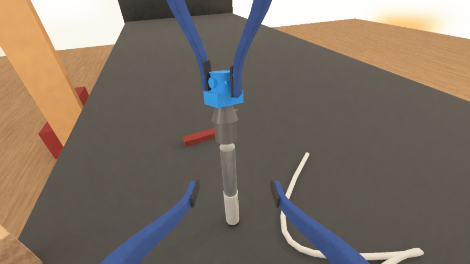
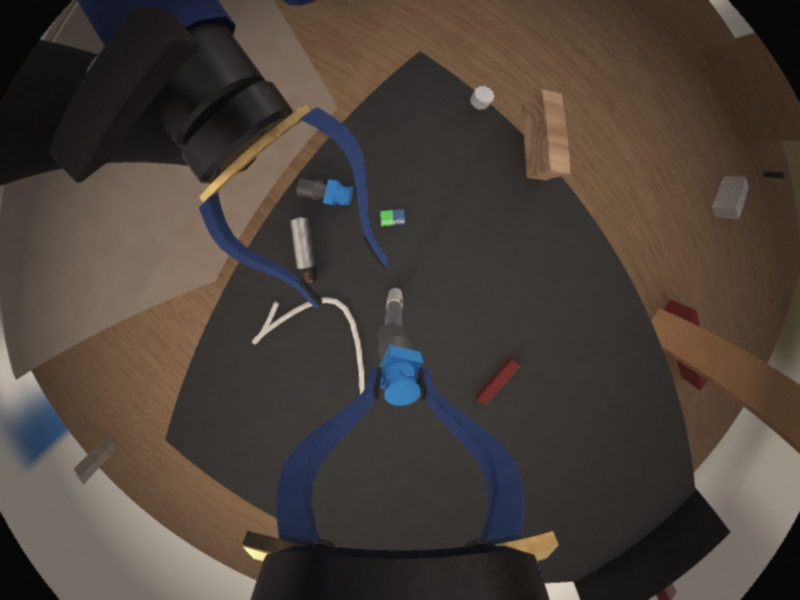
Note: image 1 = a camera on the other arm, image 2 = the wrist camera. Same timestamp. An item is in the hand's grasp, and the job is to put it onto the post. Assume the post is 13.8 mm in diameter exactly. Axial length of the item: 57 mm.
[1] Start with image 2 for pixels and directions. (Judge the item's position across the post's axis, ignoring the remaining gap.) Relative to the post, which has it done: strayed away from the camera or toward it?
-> toward
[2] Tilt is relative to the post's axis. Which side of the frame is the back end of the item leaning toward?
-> Right
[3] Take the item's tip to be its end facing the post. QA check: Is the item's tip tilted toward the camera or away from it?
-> The tip is tilted 11.9° toward the camera.
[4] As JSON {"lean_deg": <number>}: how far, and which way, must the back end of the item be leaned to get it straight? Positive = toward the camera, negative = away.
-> {"lean_deg": 11.9}
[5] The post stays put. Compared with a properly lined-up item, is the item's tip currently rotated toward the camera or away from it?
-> The tip is rotated 11.9° toward the camera.
